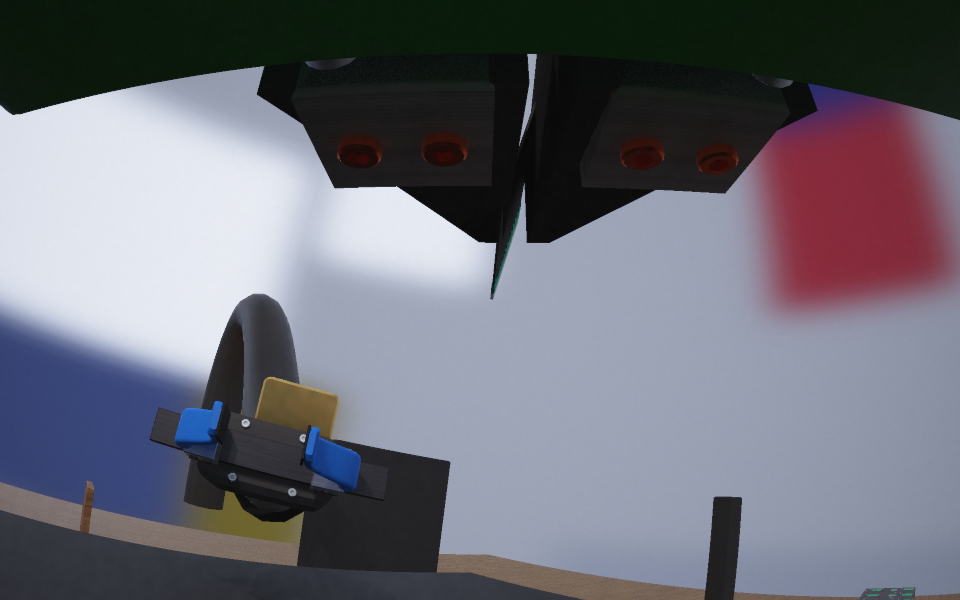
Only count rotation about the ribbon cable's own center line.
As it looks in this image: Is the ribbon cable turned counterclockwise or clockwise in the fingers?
Clockwise

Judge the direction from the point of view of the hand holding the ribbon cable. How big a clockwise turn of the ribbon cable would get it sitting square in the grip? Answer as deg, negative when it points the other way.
-18

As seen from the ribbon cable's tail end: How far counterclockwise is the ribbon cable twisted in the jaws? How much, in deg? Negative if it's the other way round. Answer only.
-18

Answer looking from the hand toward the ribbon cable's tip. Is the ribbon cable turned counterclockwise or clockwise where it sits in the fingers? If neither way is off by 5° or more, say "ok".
Clockwise
